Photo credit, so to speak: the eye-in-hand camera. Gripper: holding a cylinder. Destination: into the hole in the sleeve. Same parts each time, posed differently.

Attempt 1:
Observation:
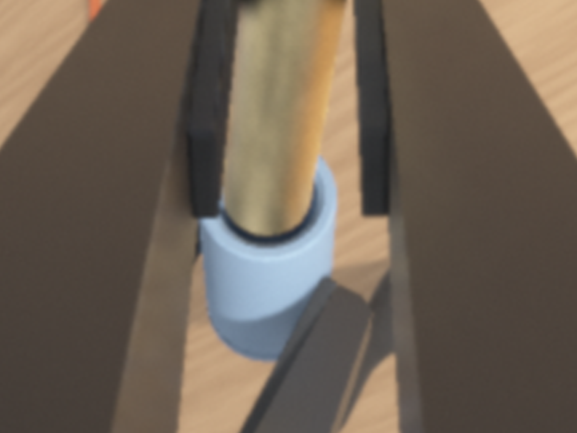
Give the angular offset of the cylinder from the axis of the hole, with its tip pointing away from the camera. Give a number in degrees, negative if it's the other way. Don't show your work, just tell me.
-0.4

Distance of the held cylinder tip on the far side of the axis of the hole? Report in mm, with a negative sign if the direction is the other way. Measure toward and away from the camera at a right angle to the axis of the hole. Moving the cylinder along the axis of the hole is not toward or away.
-3.1

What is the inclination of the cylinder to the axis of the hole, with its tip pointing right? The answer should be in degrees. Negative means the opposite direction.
-3.7
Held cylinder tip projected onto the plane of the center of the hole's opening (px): (266, 215)
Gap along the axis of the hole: 6.6 mm

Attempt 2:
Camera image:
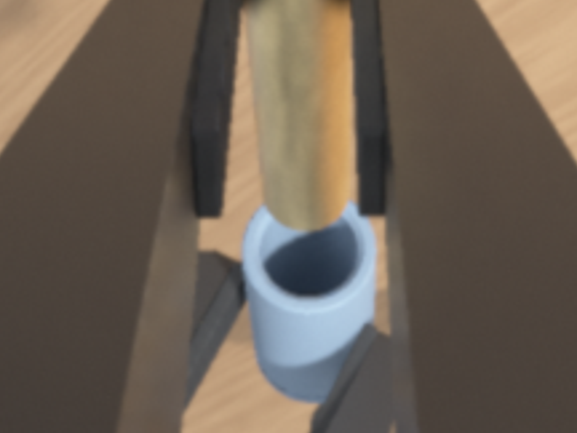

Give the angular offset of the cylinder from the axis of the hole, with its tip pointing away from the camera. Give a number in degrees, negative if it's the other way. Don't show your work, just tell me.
0.0

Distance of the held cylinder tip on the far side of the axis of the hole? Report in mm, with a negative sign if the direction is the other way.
0.0

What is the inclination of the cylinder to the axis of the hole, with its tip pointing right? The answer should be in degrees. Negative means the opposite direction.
0.0
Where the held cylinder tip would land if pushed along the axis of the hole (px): (308, 247)
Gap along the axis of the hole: 17.7 mm

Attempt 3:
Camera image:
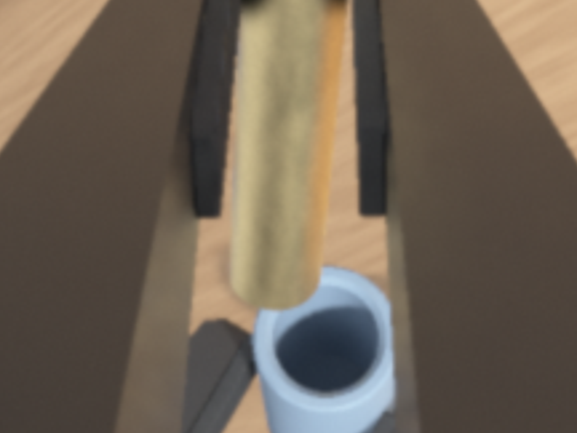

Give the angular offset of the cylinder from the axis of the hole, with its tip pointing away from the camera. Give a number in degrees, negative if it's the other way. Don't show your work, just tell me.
-18.6

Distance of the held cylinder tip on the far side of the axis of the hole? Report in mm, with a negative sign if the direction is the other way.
+5.0

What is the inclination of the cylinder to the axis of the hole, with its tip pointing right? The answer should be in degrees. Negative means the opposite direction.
-6.2
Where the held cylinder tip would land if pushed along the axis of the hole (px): (278, 301)
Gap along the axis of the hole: 11.2 mm

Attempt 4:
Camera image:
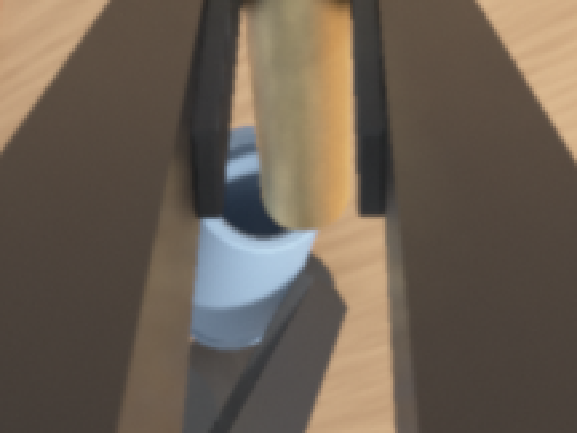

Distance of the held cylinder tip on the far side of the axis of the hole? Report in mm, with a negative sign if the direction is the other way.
-2.6

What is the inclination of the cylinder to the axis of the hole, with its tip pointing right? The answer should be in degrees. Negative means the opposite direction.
+10.3
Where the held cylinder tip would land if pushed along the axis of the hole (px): (295, 218)
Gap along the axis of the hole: 8.7 mm

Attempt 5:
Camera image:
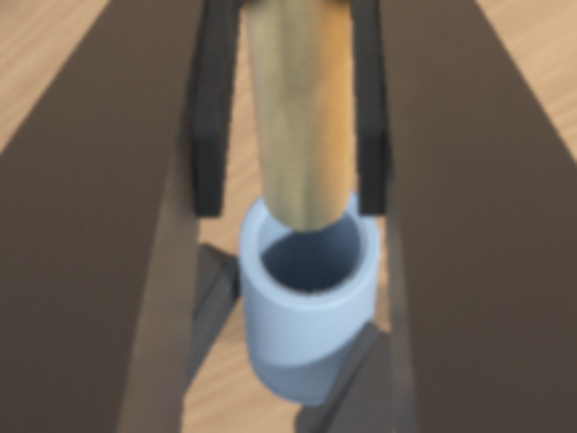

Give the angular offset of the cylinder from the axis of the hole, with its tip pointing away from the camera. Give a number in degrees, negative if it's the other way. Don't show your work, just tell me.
0.0

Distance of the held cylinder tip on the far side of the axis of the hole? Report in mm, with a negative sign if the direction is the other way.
+3.8

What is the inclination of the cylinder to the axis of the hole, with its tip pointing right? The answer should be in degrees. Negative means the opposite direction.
+1.3
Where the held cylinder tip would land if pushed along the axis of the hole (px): (305, 213)
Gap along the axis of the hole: 7.0 mm

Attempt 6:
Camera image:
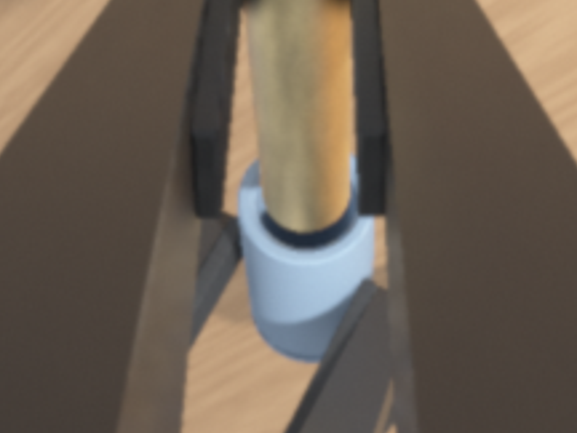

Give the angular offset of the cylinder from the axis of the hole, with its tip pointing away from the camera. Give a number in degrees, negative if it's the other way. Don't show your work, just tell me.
0.0

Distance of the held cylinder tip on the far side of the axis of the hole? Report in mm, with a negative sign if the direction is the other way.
-3.0

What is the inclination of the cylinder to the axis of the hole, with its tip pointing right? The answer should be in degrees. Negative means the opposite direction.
0.0
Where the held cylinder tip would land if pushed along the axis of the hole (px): (307, 219)
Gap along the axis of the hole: 8.8 mm

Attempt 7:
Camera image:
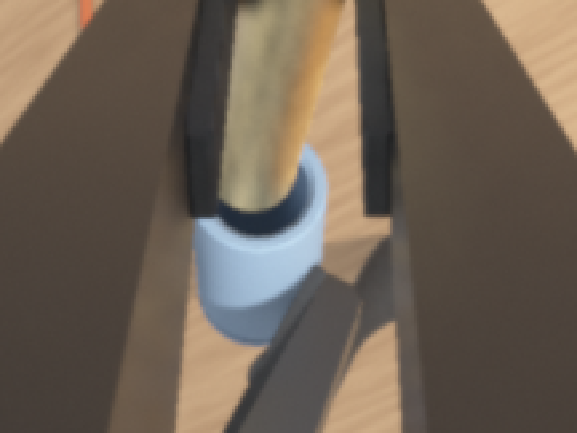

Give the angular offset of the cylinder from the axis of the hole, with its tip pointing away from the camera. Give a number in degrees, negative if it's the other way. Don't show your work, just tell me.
+2.4

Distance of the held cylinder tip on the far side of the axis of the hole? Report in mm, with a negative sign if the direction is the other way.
-1.4

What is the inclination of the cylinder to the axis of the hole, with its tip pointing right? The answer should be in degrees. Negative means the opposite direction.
-5.4
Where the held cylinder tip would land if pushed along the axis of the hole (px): (251, 195)
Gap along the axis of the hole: 8.0 mm

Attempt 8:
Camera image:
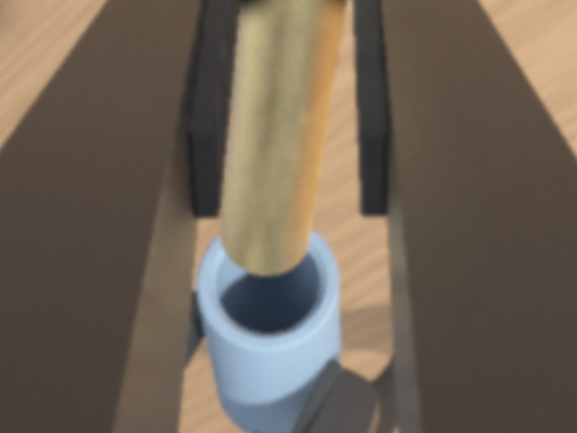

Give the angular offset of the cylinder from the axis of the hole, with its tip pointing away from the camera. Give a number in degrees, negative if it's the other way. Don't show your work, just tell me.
-7.4

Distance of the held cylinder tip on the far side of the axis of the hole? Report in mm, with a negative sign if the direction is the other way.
+1.9

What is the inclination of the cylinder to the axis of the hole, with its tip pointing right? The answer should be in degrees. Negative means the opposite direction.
-7.0
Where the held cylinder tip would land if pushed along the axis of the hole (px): (267, 265)
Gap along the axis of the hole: 9.6 mm
